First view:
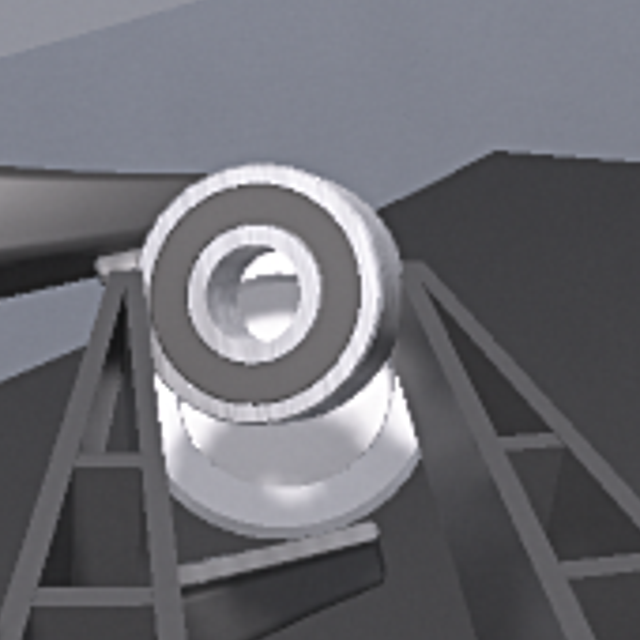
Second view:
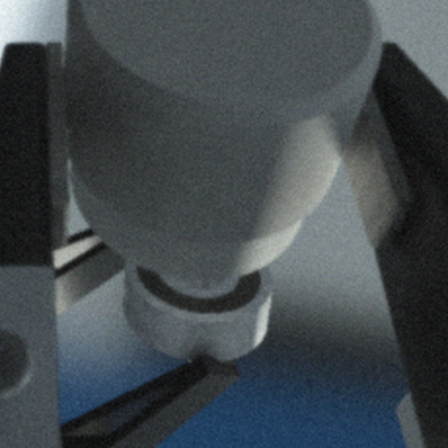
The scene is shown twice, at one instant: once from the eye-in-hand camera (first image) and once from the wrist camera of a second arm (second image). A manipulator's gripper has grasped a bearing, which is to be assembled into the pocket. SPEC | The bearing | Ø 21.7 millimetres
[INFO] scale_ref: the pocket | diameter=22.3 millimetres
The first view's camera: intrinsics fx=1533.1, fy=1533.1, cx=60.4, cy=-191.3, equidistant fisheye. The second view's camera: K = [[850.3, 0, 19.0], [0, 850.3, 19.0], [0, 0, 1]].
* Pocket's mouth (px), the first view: (284, 379)
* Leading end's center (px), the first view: (282, 297)
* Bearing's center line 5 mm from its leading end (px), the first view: (263, 295)
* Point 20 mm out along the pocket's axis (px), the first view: (285, 361)
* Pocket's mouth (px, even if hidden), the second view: (185, 177)
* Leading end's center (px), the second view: (197, 270)
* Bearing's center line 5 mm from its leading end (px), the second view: (195, 297)
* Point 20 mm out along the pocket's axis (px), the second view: (167, 262)
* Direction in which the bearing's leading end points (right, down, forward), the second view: [0.00, -0.92, -0.38]
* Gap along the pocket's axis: 2.4 cm
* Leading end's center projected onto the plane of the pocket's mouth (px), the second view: (223, 171)
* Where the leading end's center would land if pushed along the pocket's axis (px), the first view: (282, 328)
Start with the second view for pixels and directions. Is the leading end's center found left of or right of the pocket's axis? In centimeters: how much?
Right, 0.4 cm
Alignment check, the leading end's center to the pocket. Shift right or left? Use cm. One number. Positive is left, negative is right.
0.4
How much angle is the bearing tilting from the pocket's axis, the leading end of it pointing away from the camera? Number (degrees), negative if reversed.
18
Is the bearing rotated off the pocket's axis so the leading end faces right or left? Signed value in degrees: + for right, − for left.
-6
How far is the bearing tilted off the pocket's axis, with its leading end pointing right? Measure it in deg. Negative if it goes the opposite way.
-6
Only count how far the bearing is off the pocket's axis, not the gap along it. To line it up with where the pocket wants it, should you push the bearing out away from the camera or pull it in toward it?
Pull in
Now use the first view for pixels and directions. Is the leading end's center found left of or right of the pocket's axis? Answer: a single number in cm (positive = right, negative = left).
0.0
